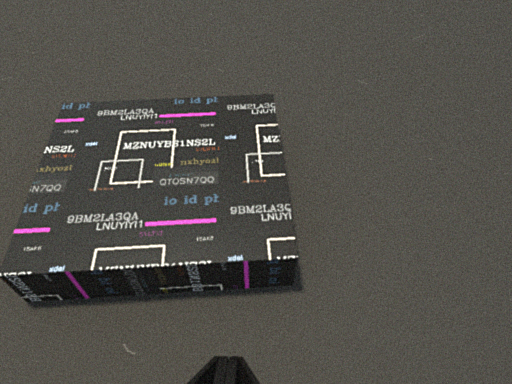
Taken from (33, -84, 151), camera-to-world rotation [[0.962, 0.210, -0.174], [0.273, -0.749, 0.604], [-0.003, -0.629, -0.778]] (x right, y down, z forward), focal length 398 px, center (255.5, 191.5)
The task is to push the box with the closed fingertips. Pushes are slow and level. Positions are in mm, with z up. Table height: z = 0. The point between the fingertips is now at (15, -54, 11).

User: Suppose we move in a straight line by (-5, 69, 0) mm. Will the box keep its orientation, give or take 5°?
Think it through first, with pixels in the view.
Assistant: The push goes from (228, 381) to (266, 214).
In the view, it goes mostly up.
The center of mass is at (165, 184).
The push's line passes right of the center of mass.
Pushing up, right of the center of mass, turns it counterclockwise.
Answer: No

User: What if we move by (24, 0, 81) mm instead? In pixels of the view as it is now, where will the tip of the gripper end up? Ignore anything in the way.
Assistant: (341, 294)
